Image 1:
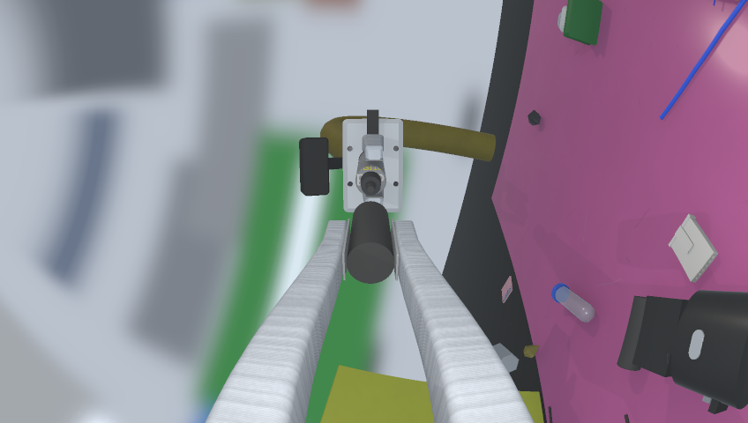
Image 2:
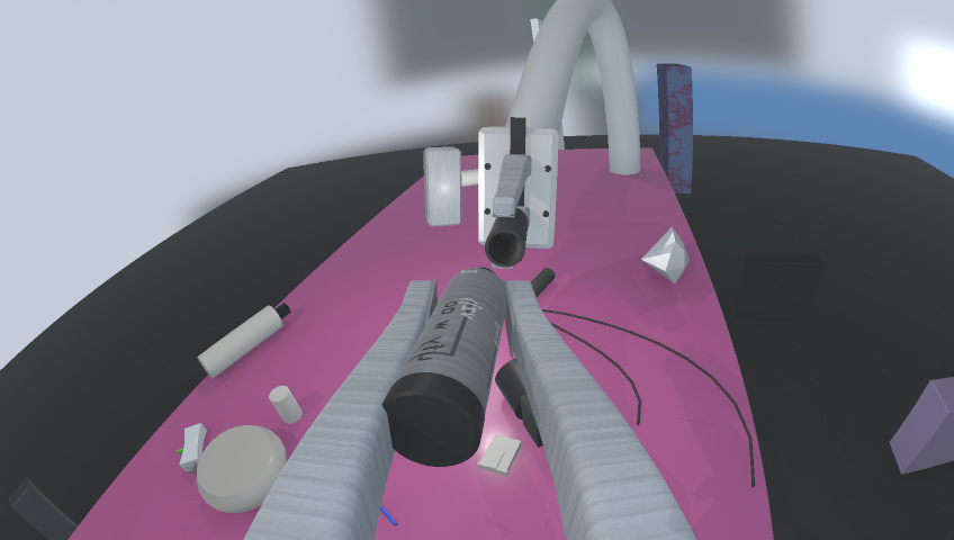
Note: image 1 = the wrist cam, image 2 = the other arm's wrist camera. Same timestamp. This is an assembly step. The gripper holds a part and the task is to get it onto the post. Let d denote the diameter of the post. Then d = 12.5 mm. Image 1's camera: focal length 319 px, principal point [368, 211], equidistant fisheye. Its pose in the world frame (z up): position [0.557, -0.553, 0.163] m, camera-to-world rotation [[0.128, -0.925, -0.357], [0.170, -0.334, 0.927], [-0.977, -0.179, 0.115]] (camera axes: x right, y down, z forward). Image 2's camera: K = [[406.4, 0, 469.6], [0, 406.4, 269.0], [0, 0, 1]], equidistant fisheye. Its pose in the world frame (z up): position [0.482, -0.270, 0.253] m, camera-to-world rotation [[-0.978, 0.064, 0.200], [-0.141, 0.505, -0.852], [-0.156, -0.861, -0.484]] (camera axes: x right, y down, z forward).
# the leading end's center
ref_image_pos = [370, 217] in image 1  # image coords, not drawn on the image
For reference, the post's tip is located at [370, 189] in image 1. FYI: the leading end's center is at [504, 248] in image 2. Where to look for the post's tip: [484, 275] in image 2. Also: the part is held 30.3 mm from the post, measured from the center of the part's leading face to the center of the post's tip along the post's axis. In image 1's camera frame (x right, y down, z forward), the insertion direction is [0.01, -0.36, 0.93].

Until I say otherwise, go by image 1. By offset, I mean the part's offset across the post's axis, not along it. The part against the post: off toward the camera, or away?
away

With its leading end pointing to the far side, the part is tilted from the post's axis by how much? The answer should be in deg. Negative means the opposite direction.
0
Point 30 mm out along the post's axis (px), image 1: [370, 208]
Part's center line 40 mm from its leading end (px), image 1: [370, 260]
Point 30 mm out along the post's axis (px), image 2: [494, 248]
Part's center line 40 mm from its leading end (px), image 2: [511, 223]
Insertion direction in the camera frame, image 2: [-0.16, 0.36, -0.92]
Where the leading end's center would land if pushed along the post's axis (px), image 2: [497, 276]
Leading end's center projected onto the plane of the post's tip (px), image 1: [370, 197]
